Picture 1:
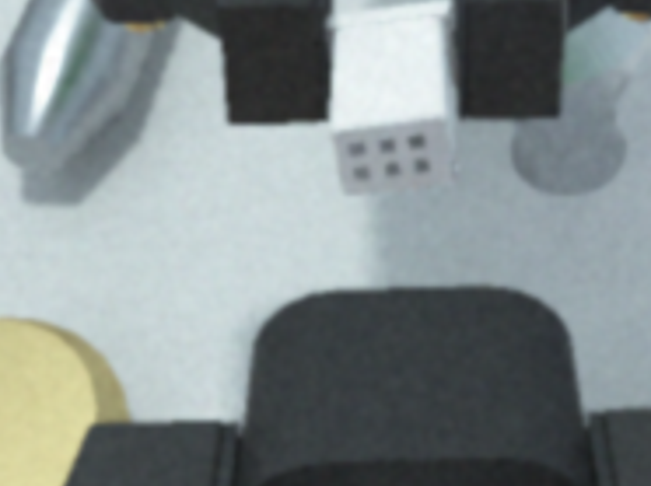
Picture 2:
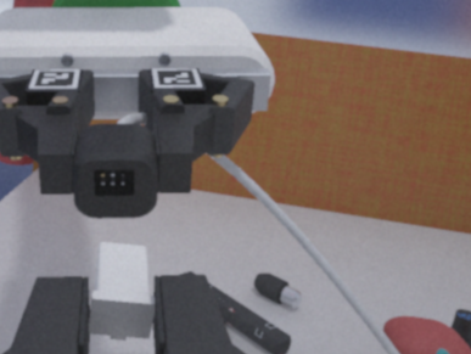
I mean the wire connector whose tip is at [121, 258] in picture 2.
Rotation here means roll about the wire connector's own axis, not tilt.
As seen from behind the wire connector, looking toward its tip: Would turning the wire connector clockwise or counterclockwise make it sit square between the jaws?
counterclockwise
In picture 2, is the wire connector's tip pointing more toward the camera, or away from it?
away
